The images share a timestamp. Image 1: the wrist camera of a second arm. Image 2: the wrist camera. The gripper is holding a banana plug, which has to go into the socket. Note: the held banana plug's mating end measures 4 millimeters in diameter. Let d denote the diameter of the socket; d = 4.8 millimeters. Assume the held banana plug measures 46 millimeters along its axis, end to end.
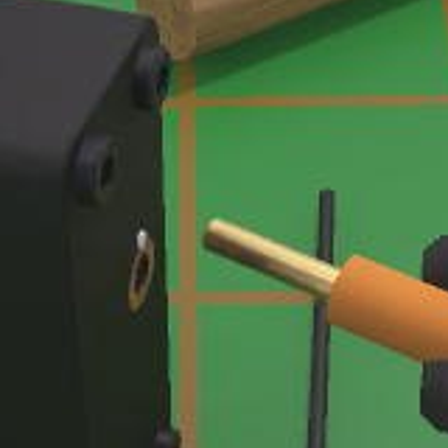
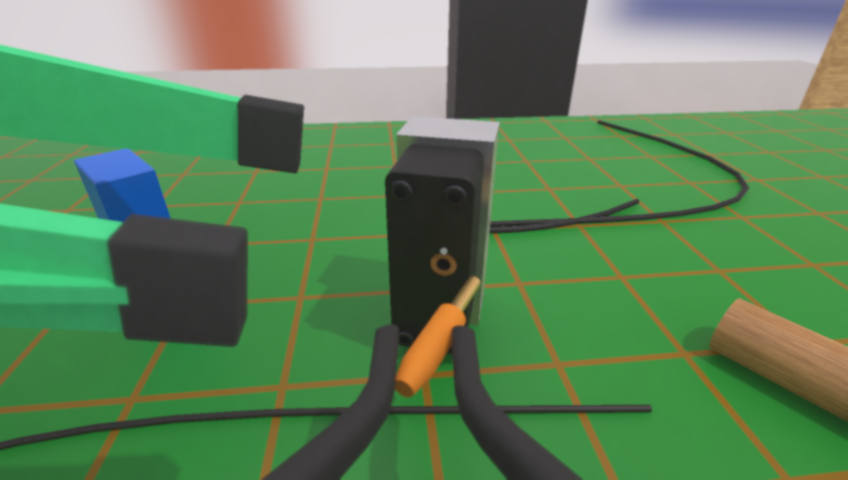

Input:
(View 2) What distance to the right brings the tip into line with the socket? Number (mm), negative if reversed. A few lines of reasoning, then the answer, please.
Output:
Tip at (475, 280), socket at (443, 264)
Gap along the axis ≈ 4.3 mm
Pushed straight in, it lands at (476, 272)
Its miss has a component of 34.2 px to the right
Scale that way ≈ 3.17 px/mm
Offset = 34.2 / 3.17 = 10.8 mm
So: -10.8
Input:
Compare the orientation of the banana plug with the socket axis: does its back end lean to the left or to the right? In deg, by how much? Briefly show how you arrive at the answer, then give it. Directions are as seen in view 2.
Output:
Tip at (475, 280)
30 mm back along its center line: (432, 344)
If it were straight, that would be at (460, 350)
The difference has a component of 28.3 px to the left
At about 3.96 px/mm, that's 28.3 / 3.96 = 7.1 mm
Its back end leans asin(7.1 / 30) = 14° that way, so its tip points to the right
So: left, 14°
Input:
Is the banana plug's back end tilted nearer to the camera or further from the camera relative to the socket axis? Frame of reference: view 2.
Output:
further
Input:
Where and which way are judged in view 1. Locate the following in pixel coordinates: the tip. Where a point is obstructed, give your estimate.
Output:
(207, 232)
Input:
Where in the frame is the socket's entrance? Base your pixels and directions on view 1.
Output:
(141, 274)
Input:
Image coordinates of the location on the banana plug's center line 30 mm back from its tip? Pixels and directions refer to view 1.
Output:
(440, 330)
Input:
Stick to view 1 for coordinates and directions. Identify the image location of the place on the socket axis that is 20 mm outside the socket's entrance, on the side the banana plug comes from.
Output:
(314, 311)
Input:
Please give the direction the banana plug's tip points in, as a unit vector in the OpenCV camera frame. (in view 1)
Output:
[-0.84, -0.37, 0.39]
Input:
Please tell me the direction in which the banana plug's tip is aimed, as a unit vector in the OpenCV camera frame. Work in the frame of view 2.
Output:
[0.45, -0.48, 0.76]
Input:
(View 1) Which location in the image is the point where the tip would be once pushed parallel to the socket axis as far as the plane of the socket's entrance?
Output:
(172, 225)
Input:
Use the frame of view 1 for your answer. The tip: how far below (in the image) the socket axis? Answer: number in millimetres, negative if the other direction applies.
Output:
-6.2
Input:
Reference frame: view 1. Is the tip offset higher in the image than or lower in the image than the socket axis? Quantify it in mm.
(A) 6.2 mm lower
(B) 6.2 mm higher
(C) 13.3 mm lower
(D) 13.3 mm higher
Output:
B
